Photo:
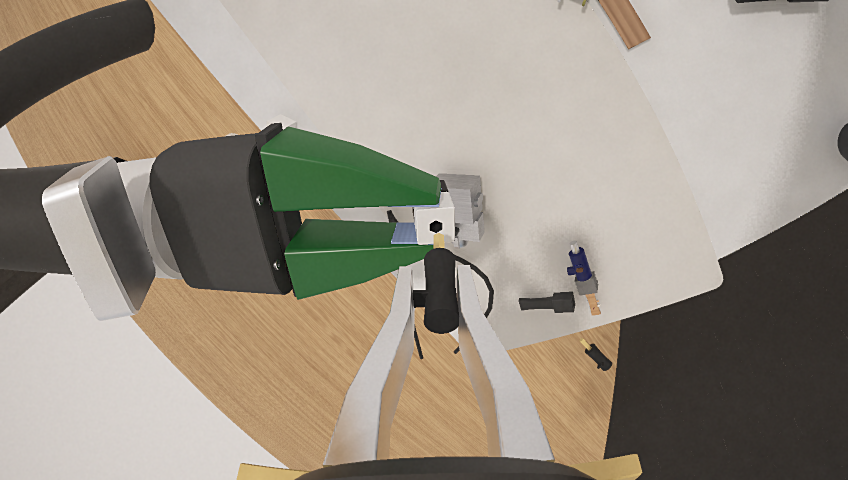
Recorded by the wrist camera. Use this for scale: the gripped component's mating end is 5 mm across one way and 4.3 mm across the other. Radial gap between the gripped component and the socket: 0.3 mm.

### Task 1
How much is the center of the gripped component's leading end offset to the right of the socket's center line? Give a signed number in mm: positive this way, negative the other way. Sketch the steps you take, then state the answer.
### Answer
Tip at (438, 237), socket at (436, 226)
Gap along the axis ≈ 8.5 mm
Pushed straight in, it lands at (436, 226)
Its miss has a component of 0.1 px left
Scale that way ≈ 2.36 px/mm
Offset = 0.1 / 2.36 = 0.0 mm
Answer: 0.0

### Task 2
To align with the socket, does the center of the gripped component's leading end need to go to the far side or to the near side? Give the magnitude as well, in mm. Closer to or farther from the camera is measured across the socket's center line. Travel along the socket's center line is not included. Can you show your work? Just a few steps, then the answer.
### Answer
Tip at (438, 237), socket at (436, 226)
Gap along the axis ≈ 8.5 mm
Pushed straight in, it lands at (436, 226)
Its miss has a component of 0.0 px to the far side
Scale that way ≈ 2.03 px/mm
Offset = 0.0 / 2.03 = 0.0 mm
Answer: 0.0 mm

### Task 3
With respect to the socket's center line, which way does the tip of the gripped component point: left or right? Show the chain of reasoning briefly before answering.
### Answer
Tip at (438, 237)
30 mm back along its center line: (440, 289)
If it were straight, that would be at (449, 282)
The difference has a component of 10.6 px left
At about 2.88 px/mm, that's 10.6 / 2.88 = 3.7 mm
Its rear end leans asin(3.7 / 30) = 7° that way, so its tip points right
Answer: Right

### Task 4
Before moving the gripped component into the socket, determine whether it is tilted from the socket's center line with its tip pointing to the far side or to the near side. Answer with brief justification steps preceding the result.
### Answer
If it were straight, the gripped component would be seen about 32° from end-on
It's seen about 38° from end-on
Its rear end leans 38 - 32 = 6° to the far side, so its tip points to the near side
Answer: Near side

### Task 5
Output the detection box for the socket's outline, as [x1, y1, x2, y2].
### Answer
[430, 221, 441, 232]

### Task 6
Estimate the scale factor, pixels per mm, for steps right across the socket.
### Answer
2.4

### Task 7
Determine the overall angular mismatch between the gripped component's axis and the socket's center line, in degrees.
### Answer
9°
